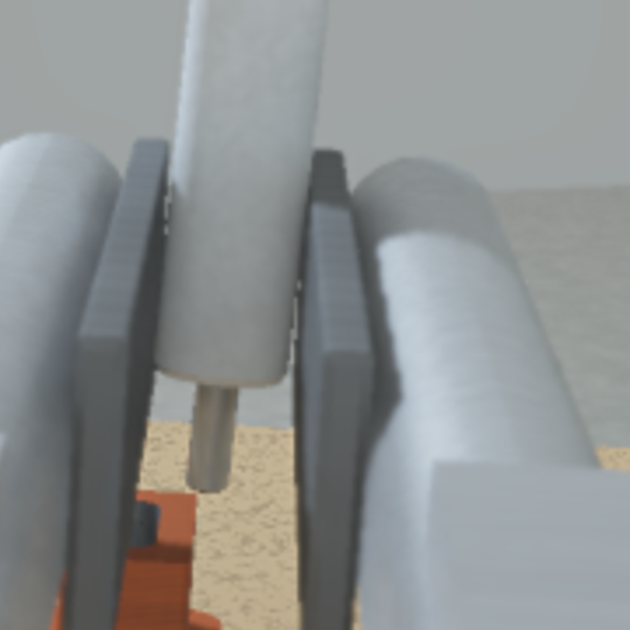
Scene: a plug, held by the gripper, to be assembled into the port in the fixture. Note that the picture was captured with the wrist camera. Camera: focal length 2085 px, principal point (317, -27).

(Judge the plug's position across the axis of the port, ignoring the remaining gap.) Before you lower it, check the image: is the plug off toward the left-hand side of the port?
No
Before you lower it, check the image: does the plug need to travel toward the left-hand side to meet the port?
Yes
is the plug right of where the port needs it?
yes
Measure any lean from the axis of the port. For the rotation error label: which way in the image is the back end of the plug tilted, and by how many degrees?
Right, 2.5°
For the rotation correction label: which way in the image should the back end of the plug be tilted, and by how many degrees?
Left, 2.5°
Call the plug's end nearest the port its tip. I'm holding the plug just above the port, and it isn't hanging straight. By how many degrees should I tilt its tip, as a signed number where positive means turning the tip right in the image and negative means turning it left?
2.5°
